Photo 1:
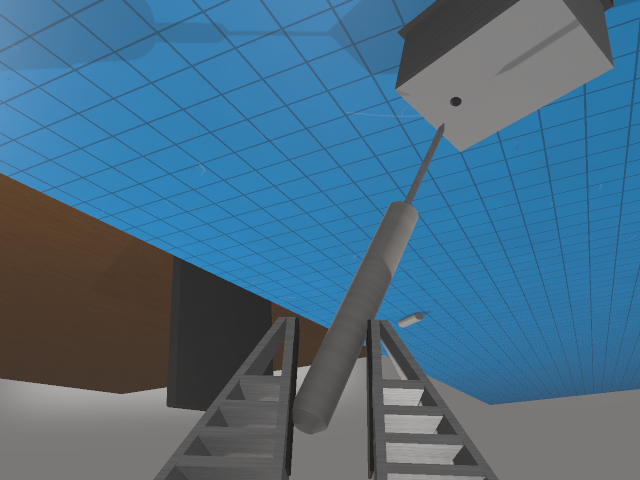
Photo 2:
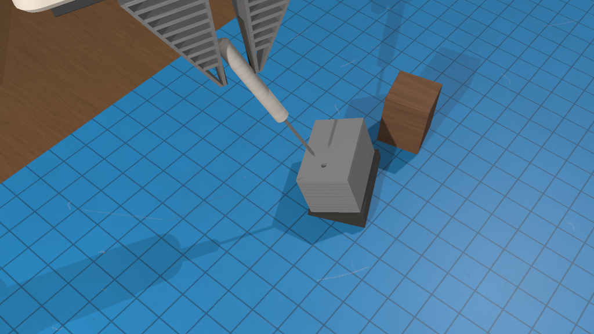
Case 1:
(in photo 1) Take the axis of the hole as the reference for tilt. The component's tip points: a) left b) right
b

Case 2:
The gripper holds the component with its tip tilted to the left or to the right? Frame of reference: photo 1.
The tip is tilted to the right.

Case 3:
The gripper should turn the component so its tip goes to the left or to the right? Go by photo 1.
So the tip goes to the left.

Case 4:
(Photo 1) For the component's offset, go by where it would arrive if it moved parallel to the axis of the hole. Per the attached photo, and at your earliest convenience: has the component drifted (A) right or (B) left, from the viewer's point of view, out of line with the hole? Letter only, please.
B

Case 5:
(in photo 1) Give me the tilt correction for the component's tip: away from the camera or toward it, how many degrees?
Toward the camera, 3°
